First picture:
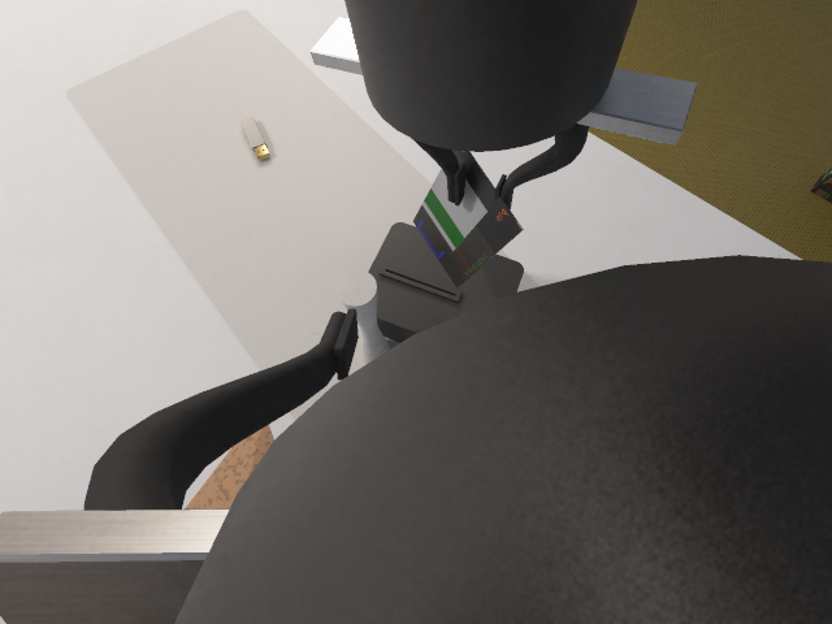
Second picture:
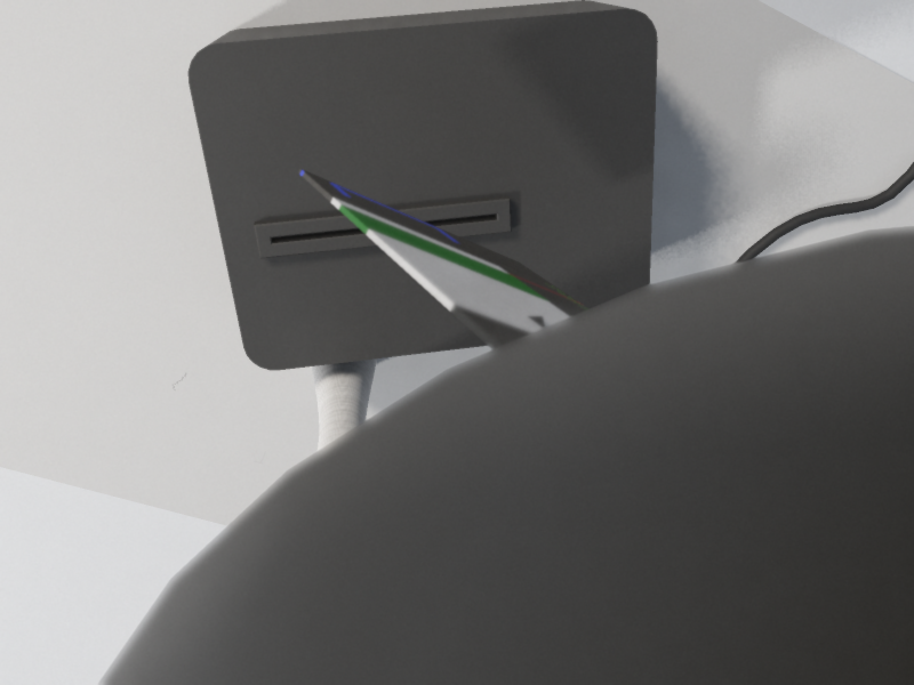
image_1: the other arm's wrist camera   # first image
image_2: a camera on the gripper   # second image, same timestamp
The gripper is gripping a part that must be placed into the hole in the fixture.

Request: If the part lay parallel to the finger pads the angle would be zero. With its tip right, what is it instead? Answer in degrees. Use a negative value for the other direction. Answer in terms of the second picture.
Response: -24

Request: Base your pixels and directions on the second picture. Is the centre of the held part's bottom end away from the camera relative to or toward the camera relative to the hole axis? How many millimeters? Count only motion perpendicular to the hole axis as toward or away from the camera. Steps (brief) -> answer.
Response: The second picture: tip at x=417, y=221, hole at x=385, y=228
The first picture: tip at x=435, y=254, hole at x=420, y=282
Let g be the gap along the axis, d the offset away from the second picture's camera, and s the offset to the right in the second picture
s ≈ 7.3 mm
In the second picture it looks -0.8 mm out along the axis: 0.31 g + 0.95 d - 0.06 s = -0.8
In the first picture it looks 18.7 mm out along the axis: 0.46 g - 0.85 d - 0.27 s = 18.7
Solving: g = 27.6 mm, d = -9.4 mm
Answer: Toward, 9.4 mm

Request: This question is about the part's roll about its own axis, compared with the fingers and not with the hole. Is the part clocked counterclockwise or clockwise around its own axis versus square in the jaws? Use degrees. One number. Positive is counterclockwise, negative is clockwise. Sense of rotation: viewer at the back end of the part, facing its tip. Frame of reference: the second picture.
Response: -29

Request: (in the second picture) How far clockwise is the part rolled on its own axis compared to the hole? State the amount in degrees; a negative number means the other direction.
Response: 33

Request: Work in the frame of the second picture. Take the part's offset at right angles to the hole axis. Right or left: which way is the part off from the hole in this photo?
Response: It's off to the right.

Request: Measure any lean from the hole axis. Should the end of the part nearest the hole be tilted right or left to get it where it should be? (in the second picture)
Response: right

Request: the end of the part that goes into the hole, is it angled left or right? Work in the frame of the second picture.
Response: left

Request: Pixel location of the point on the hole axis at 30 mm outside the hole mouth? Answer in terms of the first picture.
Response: x=420, y=261

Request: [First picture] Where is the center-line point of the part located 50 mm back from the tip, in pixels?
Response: x=462, y=218

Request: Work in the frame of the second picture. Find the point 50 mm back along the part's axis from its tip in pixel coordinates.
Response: x=535, y=307

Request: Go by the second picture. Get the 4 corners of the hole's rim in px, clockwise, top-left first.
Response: x=274, y=237, x=493, y=214, x=493, y=220, x=275, y=243

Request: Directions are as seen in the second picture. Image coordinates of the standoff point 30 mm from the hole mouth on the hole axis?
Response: x=391, y=273

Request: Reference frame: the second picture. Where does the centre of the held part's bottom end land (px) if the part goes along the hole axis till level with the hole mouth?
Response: x=409, y=186

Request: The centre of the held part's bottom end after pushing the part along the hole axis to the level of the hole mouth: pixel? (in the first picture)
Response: x=433, y=274

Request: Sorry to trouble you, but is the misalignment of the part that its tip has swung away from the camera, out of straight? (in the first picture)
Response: Yes

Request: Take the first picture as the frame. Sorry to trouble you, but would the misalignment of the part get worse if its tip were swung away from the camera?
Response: Yes

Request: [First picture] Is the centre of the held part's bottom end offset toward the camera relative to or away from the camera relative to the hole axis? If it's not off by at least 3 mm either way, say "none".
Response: Away

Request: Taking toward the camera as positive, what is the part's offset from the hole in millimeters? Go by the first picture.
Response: -7.1 mm
